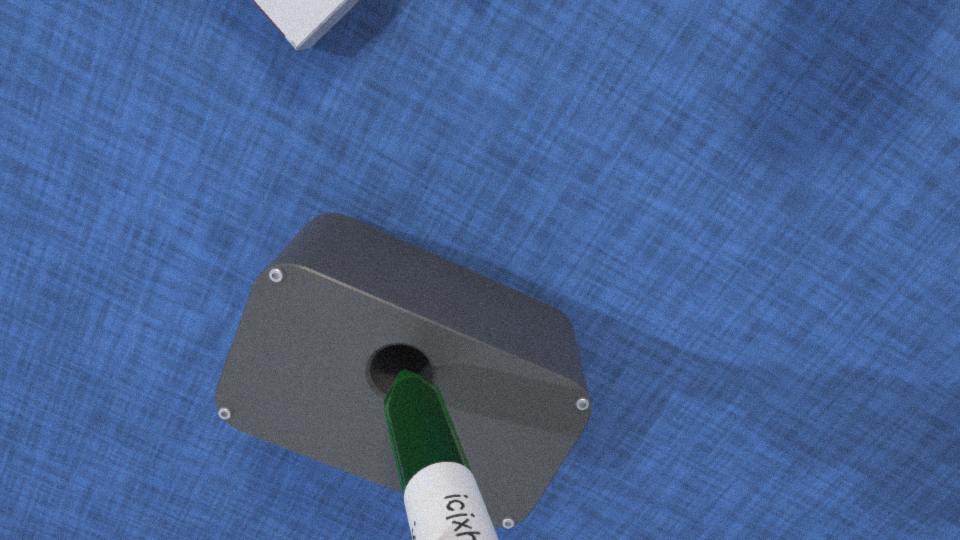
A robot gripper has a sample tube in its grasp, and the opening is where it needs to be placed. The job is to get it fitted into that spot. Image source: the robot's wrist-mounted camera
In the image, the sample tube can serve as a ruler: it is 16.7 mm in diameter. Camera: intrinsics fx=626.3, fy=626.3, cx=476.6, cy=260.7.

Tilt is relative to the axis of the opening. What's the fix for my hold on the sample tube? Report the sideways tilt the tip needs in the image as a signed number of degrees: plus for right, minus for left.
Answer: 16.3°
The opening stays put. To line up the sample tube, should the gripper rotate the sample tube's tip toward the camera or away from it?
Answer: Rotate the tip 4.6° toward the camera.
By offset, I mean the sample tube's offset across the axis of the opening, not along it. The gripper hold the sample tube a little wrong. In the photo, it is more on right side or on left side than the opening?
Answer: Right side
